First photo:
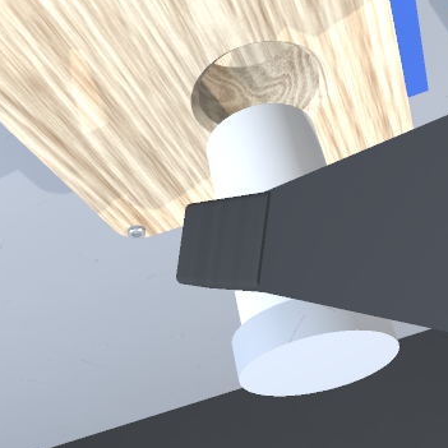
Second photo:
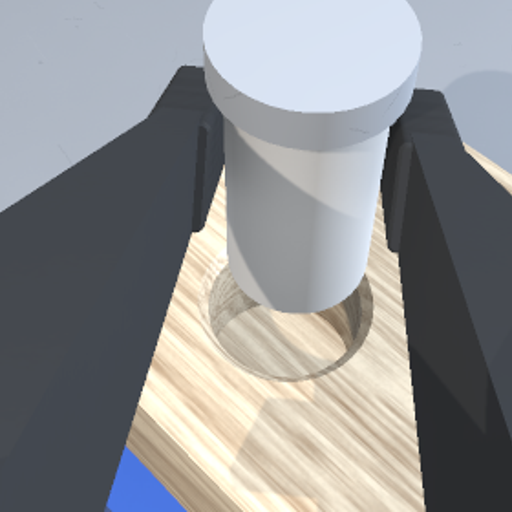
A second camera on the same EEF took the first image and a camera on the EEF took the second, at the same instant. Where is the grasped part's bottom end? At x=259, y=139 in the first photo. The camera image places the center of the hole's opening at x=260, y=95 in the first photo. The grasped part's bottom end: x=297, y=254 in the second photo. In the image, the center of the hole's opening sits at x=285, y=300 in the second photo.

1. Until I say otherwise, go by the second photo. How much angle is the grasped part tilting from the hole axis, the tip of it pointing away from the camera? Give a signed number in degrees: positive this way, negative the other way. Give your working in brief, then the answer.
If it were straight, the grasped part would be seen about 35° from end-on
It's seen about 33° from end-on
Its rear end leans 35 - 33 = 2° towards the camera, so its tip points away from the camera
Answer: 2
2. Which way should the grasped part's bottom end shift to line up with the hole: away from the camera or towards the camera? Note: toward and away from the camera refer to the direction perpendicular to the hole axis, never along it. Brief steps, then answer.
The second photo: tip at x=297, y=254, hole at x=285, y=300
The first photo: tip at x=259, y=139, hole at x=260, y=95
Let g be the gap along the axis, d the offset away from the second photo's camera, and s the offset to the right in the second photo
s ≈ 1.2 mm
In the second photo it looks 8.3 mm out along the axis: 0.53 g + 0.85 d - 0.01 s = 8.3
In the first photo it looks 9.6 mm out along the axis: 0.74 g + 0.5 d - 0.45 s = 9.6
Solving: g = 12.3 mm, d = 2.1 mm
Answer: Towards
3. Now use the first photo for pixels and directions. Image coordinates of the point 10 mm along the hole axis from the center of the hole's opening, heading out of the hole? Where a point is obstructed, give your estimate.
x=267, y=127
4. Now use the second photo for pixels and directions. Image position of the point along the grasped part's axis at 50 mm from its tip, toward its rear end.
x=310, y=60
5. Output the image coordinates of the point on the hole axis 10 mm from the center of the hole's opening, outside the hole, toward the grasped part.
x=288, y=270
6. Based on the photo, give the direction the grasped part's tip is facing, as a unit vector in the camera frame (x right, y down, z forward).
[-0.04, 0.69, 0.72]
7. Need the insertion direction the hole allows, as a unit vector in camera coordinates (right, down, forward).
[-0.06, 0.71, 0.70]
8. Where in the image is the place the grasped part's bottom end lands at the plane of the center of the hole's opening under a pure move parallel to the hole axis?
x=293, y=291
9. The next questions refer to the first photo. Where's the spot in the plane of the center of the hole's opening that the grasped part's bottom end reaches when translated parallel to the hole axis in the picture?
x=251, y=99
